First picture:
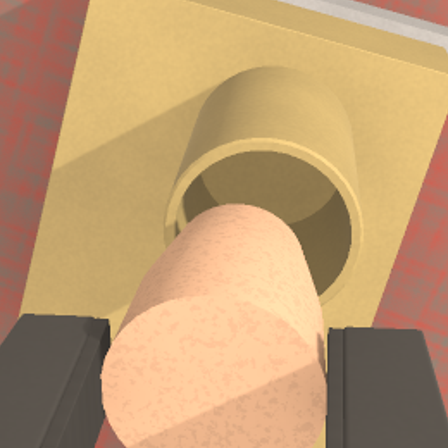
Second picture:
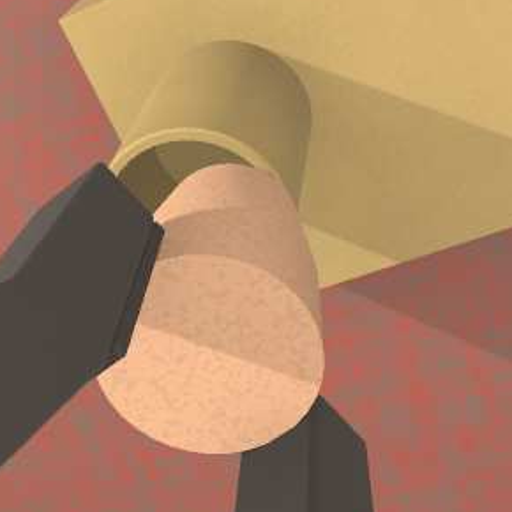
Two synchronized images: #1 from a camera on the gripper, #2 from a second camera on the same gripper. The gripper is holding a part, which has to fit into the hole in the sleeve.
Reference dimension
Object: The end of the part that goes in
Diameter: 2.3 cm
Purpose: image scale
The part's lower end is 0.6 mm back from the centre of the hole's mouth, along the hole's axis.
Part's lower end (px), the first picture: (238, 263)
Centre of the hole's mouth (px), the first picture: (262, 234)
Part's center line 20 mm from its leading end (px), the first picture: (222, 344)
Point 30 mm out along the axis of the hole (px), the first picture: (249, 350)
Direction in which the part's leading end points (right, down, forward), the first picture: [0.10, -0.35, 0.93]
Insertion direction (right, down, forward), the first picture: [0.08, -0.32, 0.94]
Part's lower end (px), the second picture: (231, 224)
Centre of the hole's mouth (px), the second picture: (193, 222)
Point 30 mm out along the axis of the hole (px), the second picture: (145, 353)
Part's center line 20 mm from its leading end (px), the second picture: (216, 306)
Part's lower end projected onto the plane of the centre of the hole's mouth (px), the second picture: (232, 222)
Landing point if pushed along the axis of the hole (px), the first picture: (238, 261)
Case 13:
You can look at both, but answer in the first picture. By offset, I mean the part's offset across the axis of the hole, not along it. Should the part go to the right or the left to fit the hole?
It should go to the right.
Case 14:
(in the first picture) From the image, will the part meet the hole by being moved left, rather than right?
No
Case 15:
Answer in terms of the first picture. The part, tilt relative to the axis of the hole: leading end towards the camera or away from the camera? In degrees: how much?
Towards, 2 deg
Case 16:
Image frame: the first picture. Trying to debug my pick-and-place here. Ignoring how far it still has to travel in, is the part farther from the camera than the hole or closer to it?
Farther
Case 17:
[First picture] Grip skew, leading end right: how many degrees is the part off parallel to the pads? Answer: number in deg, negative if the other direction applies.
0
